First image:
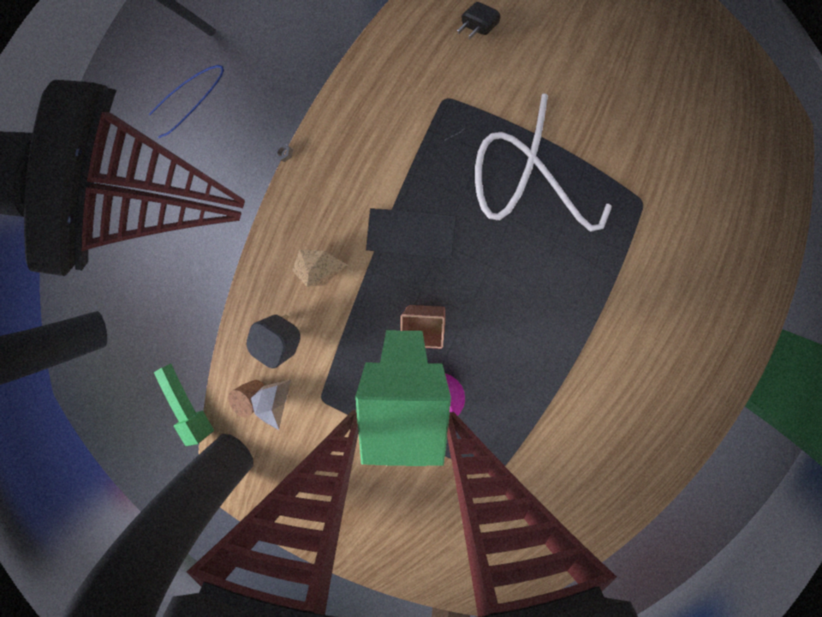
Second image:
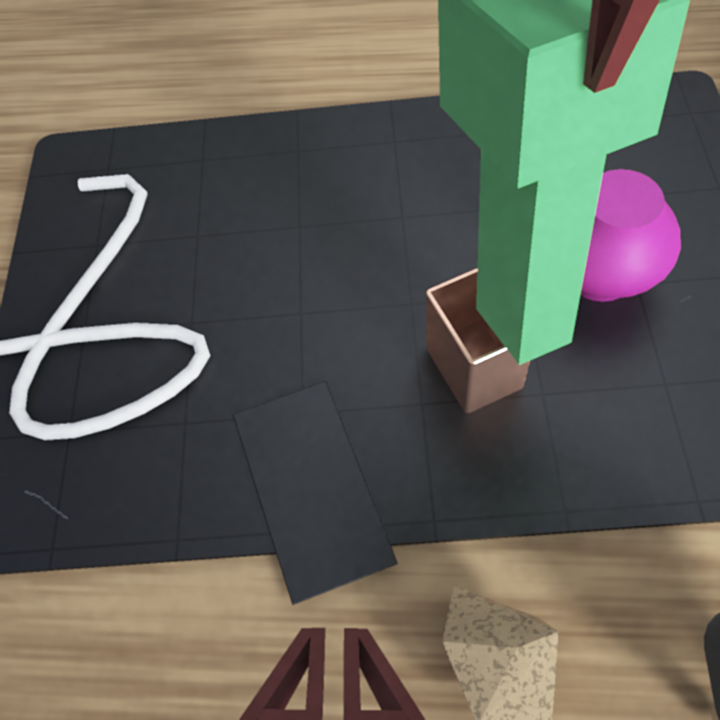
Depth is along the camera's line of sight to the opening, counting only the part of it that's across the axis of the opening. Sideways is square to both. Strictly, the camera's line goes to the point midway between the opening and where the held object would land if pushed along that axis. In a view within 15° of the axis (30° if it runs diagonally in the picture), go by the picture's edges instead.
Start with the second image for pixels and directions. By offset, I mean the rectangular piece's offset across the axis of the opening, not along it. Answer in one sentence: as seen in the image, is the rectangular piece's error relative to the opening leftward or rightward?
Its error is rightward.
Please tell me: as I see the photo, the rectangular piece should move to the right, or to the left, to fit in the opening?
To the left
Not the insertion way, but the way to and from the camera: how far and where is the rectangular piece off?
5.4 mm too close to the camera
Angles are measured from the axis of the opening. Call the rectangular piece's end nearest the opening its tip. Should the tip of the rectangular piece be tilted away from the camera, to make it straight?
Yes
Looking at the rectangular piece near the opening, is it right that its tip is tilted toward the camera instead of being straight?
Yes
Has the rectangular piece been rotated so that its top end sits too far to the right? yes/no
no
